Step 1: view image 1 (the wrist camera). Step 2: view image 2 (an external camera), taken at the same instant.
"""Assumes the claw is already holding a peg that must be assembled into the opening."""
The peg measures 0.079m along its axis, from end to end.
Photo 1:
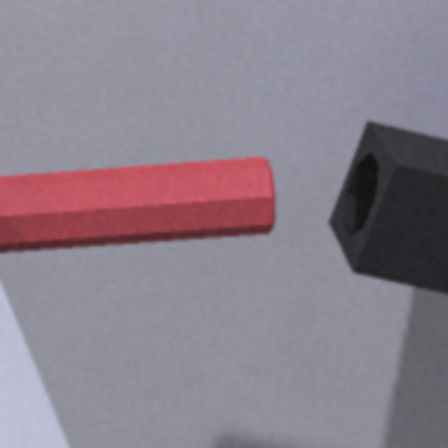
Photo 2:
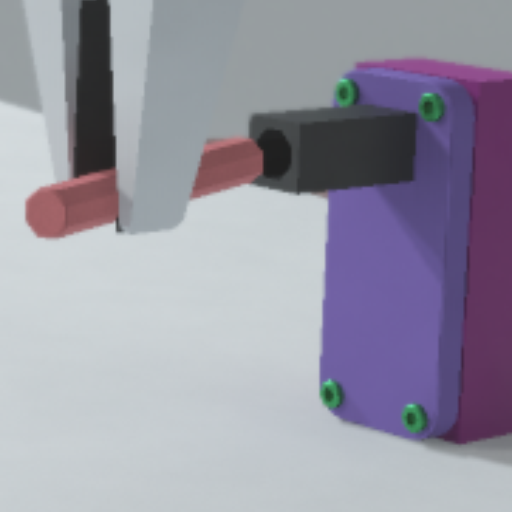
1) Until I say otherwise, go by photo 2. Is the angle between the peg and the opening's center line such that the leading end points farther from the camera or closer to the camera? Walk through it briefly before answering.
Leading end at [244, 159]
50 mm back along its center line: [125, 192]
If it were straight, that would be at [60, 178]
The difference has a component of 52.5 px closer to the camera
At about 3.35 px/mm, that's 52.5 / 3.35 = 15.7 mm
Its tail end leans asin(15.7 / 50) = 18° that way, so its leading end points farther from the camera
=> Farther
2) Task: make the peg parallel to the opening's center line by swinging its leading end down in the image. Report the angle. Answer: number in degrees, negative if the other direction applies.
+4
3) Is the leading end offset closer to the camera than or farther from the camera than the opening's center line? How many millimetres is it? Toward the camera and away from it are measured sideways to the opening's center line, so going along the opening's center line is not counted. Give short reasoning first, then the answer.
Photo 2: leading end at [244, 159], opening at [273, 154]
Photo 1: leading end at [270, 195], opening at [360, 195]
Let g be the gap along the axis, d the offset away from photo 2's camera, and s the offset downward in photo 2
s ≈ 0.6 mm
In photo 2 it looks 6.0 mm out along the axis: 0.72 g + 0.7 d = 6.0
In photo 1 it looks 2.6 mm across the axis (down is positive): -0.99 d - 0.13 s = 2.6
Solving: g = 11.0 mm, d = -2.7 mm
=> Closer, 2.7 mm
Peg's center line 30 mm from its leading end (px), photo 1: [36, 212]
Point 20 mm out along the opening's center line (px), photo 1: [209, 159]
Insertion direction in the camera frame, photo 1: [0.97, 0.22, 0.07]
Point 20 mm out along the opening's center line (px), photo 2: [203, 161]
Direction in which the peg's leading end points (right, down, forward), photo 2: [0.52, -0.11, 0.85]
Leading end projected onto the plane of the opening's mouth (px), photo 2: [282, 155]
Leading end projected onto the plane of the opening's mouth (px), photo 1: [352, 214]
